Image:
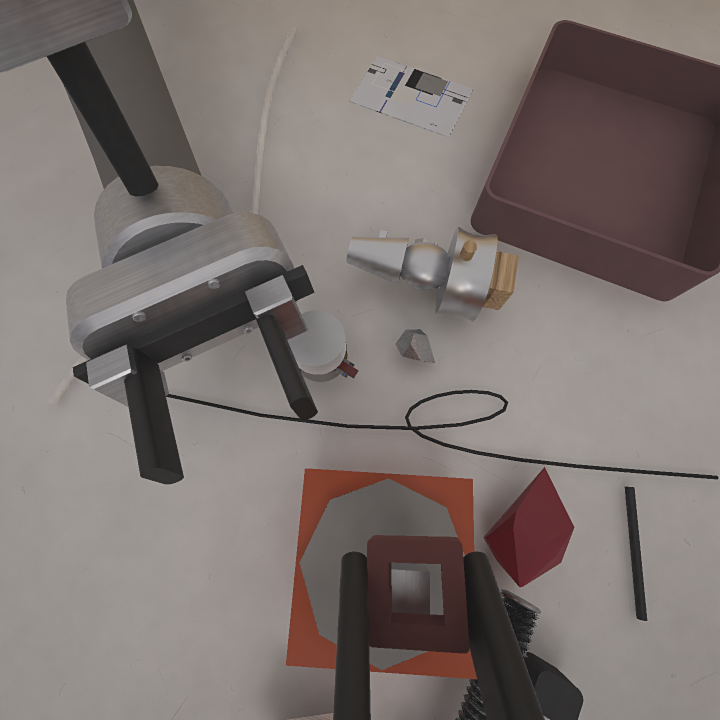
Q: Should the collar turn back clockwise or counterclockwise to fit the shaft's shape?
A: clockwise
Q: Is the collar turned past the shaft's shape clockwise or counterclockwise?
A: counterclockwise
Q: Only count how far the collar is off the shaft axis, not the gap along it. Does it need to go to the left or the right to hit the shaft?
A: left
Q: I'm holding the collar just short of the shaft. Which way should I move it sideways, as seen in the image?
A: Left.
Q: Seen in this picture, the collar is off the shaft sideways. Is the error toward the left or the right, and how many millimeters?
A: Toward the right, 1 mm
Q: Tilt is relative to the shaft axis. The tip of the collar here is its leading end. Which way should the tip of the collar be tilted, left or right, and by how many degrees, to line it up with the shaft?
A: Left, 9.5 degrees
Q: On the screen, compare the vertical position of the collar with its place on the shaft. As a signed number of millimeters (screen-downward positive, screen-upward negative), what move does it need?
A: +5 mm
